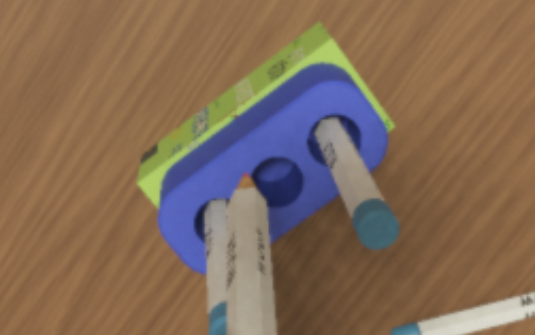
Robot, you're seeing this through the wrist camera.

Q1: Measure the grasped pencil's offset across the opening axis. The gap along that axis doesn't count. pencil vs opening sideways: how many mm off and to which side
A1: 6.9 mm, left

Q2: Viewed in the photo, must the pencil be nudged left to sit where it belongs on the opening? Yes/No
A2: No

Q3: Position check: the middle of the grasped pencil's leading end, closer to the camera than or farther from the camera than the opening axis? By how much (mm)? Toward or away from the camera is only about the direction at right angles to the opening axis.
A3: closer, 15.8 mm

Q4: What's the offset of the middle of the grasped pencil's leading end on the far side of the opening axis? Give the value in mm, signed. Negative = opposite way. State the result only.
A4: -15.8

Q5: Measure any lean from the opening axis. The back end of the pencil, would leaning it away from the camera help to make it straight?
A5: No

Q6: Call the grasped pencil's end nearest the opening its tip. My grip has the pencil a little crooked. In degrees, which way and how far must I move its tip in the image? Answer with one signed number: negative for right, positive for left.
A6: 3°

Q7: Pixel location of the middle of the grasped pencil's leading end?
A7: (245, 174)

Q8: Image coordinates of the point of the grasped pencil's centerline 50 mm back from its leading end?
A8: (250, 287)

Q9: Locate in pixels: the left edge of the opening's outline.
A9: (250, 188)

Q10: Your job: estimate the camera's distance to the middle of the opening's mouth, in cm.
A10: 27.8 cm

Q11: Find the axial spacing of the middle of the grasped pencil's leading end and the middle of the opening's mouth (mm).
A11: 38.3 mm

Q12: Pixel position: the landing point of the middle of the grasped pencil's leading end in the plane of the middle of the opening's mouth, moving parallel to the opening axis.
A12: (238, 131)
